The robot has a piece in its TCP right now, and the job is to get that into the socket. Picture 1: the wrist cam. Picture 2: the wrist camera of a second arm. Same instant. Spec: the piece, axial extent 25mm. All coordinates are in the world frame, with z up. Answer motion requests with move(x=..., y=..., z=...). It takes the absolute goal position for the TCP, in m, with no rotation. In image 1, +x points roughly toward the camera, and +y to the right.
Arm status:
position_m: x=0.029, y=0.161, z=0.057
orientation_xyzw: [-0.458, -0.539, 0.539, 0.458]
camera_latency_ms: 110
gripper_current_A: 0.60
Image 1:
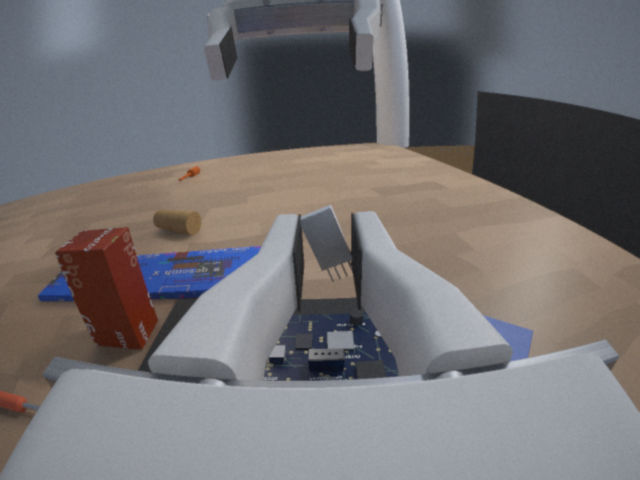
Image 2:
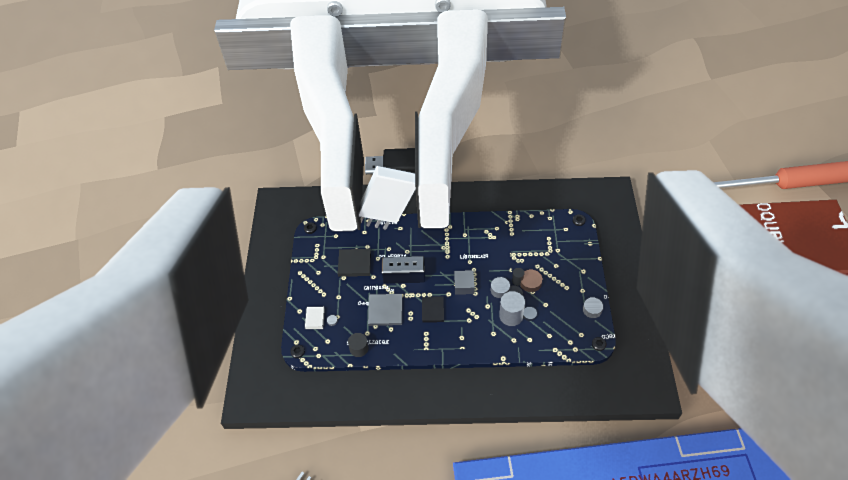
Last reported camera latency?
110 ms
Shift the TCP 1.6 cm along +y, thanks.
move(x=0.029, y=0.177, z=0.057)
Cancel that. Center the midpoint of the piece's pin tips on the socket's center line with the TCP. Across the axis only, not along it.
move(x=0.037, y=0.155, z=0.057)
